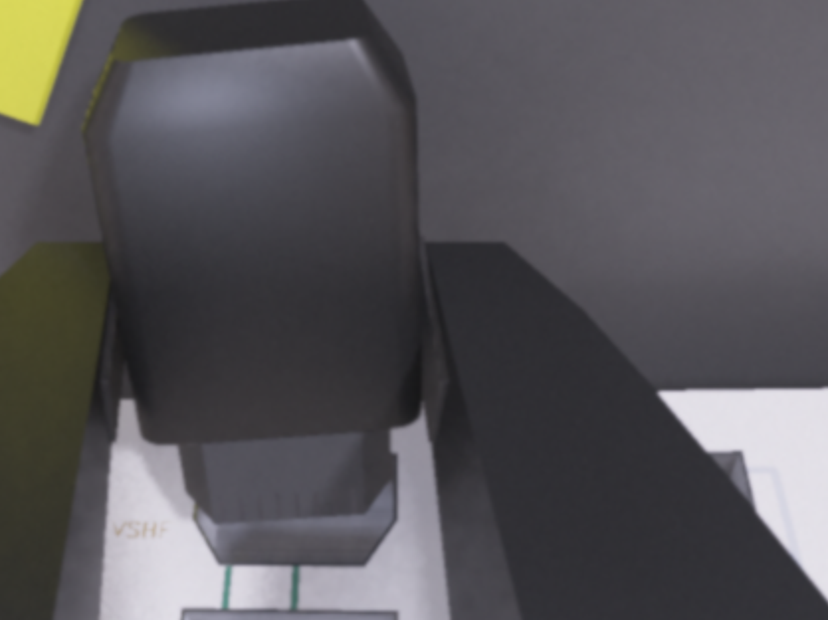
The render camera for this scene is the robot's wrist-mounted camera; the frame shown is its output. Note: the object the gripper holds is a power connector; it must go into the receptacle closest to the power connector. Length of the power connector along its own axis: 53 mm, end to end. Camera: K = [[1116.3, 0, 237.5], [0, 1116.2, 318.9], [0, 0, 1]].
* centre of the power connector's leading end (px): x=288, y=477
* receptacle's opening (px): x=294, y=507
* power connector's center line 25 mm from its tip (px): x=268, y=292
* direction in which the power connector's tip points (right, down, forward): [0.10, 0.84, 0.54]
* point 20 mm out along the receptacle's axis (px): x=275, y=413
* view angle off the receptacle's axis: 31 deg
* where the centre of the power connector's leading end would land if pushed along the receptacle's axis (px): x=295, y=517
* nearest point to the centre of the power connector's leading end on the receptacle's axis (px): x=286, y=468

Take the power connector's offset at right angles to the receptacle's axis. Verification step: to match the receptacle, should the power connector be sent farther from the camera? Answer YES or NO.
YES

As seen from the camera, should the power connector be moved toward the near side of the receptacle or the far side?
far

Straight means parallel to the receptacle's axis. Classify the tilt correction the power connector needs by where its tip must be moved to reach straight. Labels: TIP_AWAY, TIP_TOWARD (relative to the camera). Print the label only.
TIP_AWAY

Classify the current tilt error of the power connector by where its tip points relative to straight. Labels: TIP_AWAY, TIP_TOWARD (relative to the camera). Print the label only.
TIP_TOWARD

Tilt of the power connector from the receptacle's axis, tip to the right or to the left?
left

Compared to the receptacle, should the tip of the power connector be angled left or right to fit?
Right.

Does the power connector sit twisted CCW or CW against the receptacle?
It sits twisted 6° CCW.
